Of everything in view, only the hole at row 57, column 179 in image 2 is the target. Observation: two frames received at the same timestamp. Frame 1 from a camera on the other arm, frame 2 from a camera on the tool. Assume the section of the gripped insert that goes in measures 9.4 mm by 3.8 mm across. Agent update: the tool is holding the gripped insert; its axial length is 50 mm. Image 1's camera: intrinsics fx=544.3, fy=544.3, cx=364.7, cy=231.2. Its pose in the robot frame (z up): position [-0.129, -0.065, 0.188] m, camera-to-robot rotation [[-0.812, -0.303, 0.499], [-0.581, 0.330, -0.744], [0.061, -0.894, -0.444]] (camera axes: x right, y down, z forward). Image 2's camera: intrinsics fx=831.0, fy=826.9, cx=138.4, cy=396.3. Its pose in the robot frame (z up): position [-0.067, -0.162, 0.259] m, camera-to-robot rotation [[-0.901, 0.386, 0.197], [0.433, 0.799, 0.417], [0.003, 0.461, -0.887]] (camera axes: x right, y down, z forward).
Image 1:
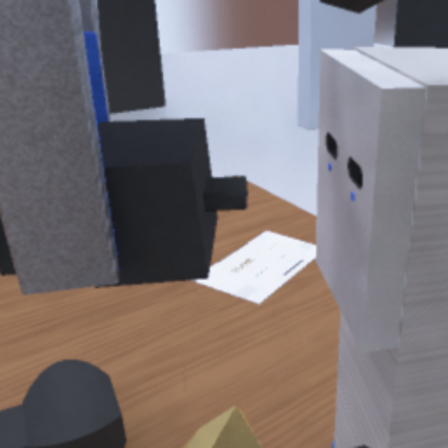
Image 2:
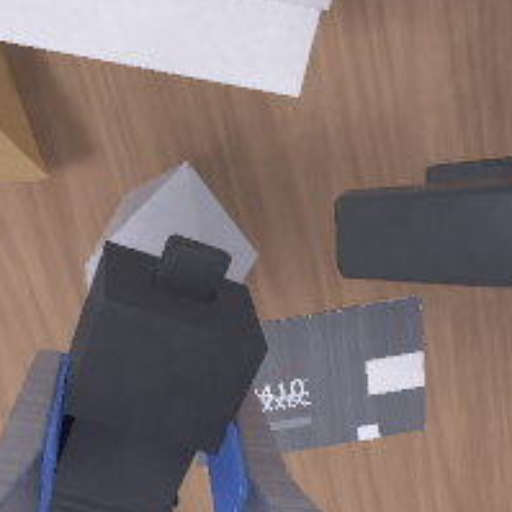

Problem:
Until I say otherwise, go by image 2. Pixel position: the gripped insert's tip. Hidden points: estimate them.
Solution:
[200, 246]

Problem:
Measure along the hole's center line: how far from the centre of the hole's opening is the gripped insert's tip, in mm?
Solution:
23.0 mm

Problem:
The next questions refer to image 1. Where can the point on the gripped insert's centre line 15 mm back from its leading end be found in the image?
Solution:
[160, 197]

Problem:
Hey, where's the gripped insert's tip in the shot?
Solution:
[246, 192]

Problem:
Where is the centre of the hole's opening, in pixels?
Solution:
[355, 172]

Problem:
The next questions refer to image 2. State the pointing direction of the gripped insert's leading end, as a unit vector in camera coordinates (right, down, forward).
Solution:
[0.33, -0.81, -0.48]

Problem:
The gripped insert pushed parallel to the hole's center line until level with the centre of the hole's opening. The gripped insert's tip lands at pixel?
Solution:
[239, 69]

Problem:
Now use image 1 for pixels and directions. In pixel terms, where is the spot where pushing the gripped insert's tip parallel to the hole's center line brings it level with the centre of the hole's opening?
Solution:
[367, 184]

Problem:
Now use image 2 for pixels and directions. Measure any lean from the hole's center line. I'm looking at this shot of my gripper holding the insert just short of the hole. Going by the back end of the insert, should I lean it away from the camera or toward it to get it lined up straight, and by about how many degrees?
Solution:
Toward the camera, 2.3°

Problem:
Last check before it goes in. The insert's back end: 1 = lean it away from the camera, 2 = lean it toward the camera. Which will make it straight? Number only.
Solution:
2

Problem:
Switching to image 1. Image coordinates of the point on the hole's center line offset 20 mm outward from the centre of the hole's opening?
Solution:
[257, 178]

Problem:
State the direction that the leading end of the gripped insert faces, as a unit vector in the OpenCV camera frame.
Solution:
[0.99, -0.07, 0.15]

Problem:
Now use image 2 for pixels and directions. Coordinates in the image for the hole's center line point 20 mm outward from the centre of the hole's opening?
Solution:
[150, 214]

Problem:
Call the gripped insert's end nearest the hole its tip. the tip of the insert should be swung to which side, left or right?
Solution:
left

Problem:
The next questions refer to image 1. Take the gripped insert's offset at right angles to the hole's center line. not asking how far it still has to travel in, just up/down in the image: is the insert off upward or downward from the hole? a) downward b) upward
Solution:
a
